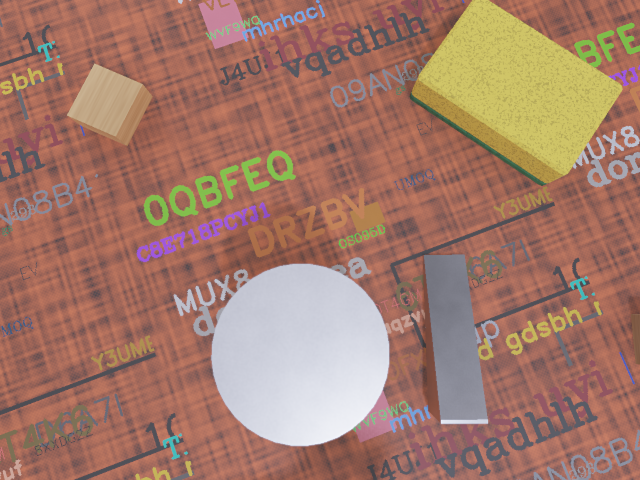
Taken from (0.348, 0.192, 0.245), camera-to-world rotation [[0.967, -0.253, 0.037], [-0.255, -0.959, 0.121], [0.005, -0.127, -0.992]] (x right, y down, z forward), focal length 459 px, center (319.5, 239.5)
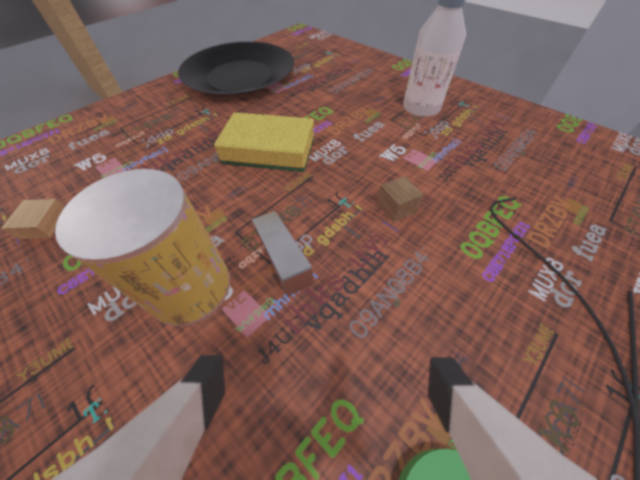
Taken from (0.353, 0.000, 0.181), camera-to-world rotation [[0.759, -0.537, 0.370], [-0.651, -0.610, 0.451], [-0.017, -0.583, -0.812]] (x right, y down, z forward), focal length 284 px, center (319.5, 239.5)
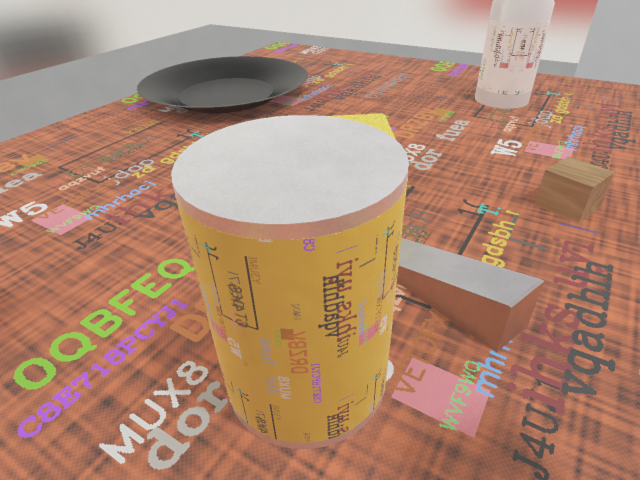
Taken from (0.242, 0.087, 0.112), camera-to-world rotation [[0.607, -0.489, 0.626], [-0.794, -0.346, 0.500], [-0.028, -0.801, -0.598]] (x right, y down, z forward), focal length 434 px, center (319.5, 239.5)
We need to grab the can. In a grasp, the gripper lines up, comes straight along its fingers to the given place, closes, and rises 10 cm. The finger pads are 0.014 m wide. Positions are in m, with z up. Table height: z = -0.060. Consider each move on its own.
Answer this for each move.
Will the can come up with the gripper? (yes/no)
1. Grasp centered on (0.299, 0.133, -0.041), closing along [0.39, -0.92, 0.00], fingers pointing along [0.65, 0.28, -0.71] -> no
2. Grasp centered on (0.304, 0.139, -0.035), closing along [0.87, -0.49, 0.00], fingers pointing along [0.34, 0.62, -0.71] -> no
